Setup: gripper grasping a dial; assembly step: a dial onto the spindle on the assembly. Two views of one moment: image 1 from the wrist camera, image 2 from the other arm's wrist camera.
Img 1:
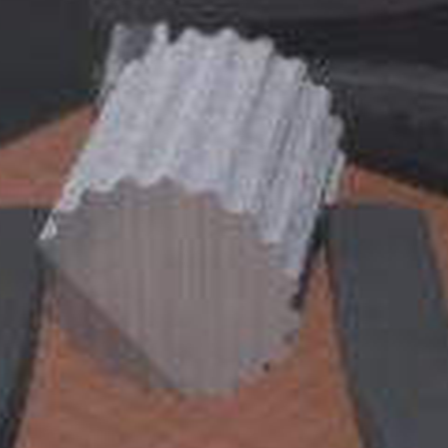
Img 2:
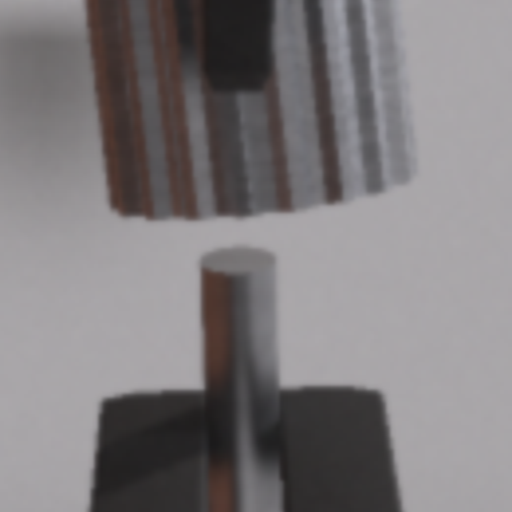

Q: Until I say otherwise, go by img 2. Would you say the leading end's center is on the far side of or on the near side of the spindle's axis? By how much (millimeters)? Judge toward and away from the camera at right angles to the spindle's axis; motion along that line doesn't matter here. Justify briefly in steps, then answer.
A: Img 2: leading end at (263, 190), spindle at (238, 259)
Img 1: leading end at (224, 134), spindle at (128, 108)
Let g be the gap along the axis, d the offset away from img 2's camera, and s the offset to the right in img 2
s ≈ 1.9 mm
In img 2 it looks 4.4 mm out along the axis: 0.94 g + 0.34 d = 4.4
In img 1 it looks 8.2 mm across the axis (right is positive): -0.98 d - 0.18 s = 8.2
Solving: g = 7.8 mm, d = -8.7 mm
So: near side, 8.7 mm
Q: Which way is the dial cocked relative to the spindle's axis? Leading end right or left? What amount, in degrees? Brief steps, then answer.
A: Leading end at (263, 190)
10 mm back along its center line: (246, 36)
If it were straight, that would be at (260, 40)
The difference has a component of 13.8 px left
At about 15.66 px/mm, that's 13.8 / 15.66 = 0.9 mm
Its back end leans asin(0.9 / 10) = 5° that way, so its leading end points right
So: right, 5 degrees
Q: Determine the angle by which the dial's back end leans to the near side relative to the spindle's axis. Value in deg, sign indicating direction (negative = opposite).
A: -9
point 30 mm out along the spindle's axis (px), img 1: (92, 297)
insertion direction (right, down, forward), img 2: [0.03, 0.97, 0.24]
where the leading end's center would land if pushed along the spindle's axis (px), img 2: (266, 304)
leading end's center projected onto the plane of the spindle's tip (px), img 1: (228, 91)
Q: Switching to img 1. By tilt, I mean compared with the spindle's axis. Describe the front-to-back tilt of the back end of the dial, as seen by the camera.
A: Leaning away from the camera
